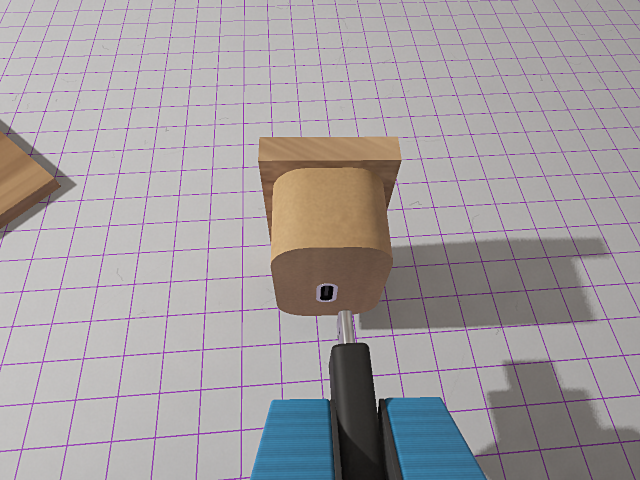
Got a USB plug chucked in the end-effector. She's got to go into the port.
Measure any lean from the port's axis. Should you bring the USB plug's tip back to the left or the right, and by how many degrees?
The right, 2°

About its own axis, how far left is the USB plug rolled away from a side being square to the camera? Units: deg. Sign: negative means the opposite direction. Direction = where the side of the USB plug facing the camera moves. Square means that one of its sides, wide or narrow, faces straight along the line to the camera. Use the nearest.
-6

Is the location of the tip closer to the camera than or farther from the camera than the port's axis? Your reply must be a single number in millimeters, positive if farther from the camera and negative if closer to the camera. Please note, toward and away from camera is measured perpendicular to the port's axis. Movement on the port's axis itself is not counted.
-9.4
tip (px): (343, 316)
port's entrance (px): (326, 293)
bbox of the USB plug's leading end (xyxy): [336, 308, 351, 324]
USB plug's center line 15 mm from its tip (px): (352, 400)
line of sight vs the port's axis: 67°
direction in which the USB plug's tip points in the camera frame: [-0.07, -0.87, 0.50]

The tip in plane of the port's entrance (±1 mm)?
no
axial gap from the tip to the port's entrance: 8.9 mm
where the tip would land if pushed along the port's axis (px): (341, 274)
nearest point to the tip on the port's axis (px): (328, 332)
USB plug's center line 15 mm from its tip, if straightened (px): (348, 400)
